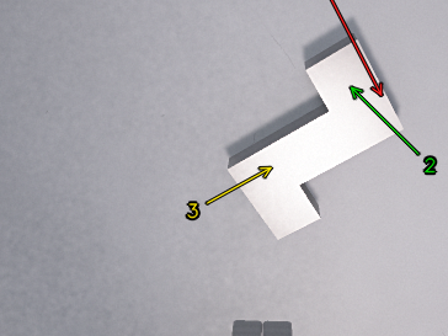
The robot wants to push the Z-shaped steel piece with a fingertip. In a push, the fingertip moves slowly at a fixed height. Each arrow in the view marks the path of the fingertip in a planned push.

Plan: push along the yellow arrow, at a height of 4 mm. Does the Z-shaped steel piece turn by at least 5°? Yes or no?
No

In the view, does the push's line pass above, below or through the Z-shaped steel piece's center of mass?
Through it

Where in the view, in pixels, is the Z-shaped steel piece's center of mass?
(312, 144)

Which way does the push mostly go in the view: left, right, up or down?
right

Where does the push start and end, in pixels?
From (207, 203) to (270, 167)
